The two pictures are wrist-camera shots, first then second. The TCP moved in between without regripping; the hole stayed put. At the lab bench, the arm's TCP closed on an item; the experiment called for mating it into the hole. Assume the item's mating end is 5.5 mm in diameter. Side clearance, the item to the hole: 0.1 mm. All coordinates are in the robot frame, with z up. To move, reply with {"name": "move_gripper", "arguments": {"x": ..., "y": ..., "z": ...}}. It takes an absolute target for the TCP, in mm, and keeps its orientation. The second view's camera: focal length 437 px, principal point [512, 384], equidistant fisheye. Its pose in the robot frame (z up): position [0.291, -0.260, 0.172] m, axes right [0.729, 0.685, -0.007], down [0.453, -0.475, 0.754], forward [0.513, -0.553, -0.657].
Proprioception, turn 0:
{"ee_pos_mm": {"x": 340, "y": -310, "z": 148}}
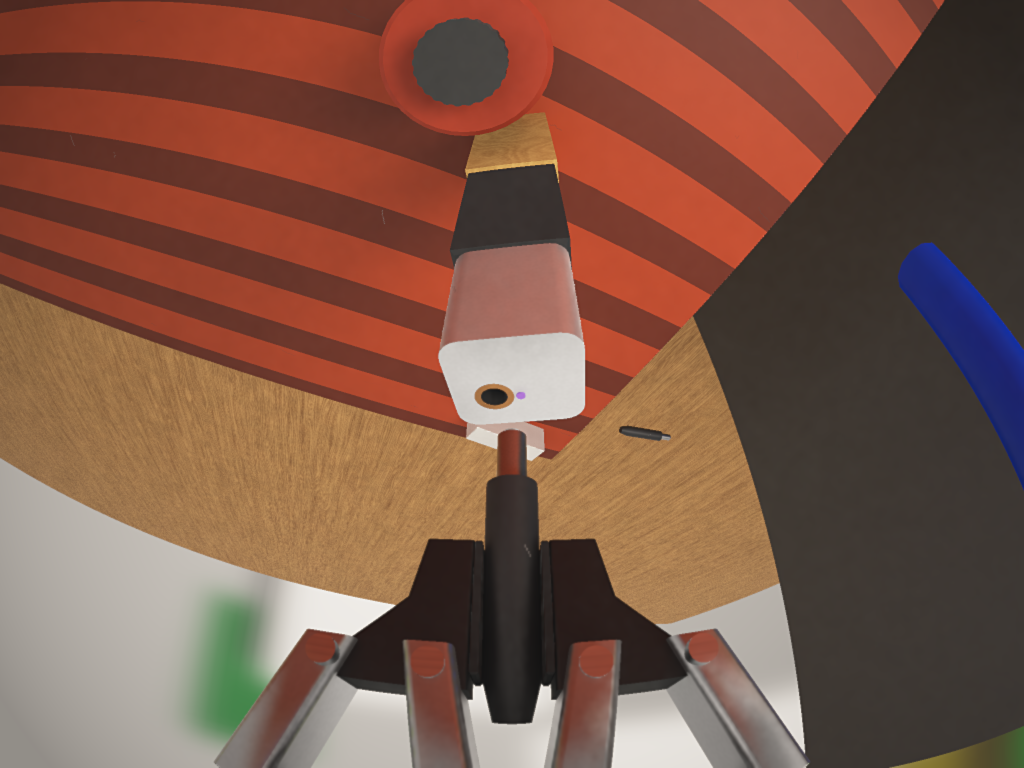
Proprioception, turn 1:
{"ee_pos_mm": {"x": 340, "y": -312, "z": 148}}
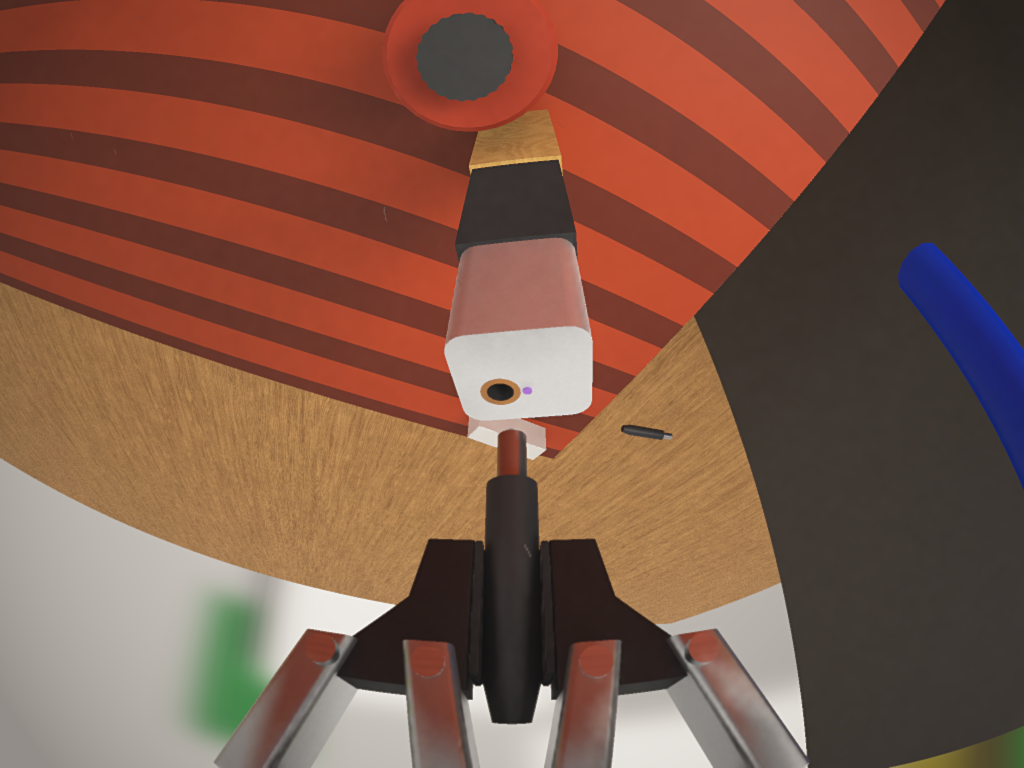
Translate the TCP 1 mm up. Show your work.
Now at {"x": 340, "y": -312, "z": 148}
Move by {"x": 0, "y": 0, "z": 1}
x: 340 + 0 = 340
y: -312 + 0 = -312
z: 148 + 1 = 149
So: {"name": "move_gripper", "arguments": {"x": 340, "y": -312, "z": 149}}
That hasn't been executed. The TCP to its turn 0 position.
{"name": "move_gripper", "arguments": {"x": 340, "y": -310, "z": 148}}
